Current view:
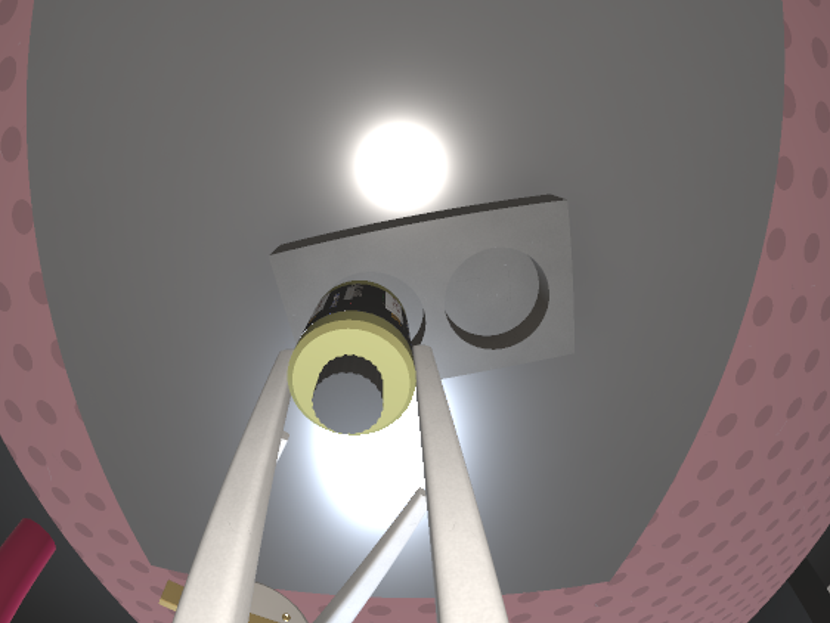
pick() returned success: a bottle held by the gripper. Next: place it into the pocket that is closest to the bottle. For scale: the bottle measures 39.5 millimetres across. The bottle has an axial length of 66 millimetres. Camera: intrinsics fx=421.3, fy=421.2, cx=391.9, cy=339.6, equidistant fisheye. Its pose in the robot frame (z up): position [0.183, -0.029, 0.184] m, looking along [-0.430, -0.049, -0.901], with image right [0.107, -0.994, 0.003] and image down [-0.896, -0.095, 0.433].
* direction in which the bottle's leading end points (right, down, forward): [-0.02, -0.36, 0.93]

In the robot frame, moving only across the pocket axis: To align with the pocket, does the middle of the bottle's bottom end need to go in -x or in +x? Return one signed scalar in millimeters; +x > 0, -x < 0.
-0.4

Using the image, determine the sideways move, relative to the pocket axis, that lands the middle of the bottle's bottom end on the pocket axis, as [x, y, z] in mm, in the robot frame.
[-0.4, -4.5, 0.0]
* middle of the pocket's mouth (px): (371, 324)
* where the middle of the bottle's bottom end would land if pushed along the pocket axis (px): (360, 322)
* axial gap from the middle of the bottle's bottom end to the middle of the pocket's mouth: 3.0 mm

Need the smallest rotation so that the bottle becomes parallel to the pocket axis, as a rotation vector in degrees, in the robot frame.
[0, -5, 0]

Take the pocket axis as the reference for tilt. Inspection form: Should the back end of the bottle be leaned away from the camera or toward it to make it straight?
The back end should be leaned 5° away from the camera.
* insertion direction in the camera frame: [0.00, -0.43, 0.90]
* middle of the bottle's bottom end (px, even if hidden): (360, 325)

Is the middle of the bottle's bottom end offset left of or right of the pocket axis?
left

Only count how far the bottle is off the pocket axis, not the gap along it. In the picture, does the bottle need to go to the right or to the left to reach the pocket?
It needs to go to the right.
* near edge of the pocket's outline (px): (378, 272)
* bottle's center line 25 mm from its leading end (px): (356, 347)

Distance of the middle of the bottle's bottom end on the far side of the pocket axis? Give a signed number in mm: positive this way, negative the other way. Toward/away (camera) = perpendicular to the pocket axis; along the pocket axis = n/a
-0.2
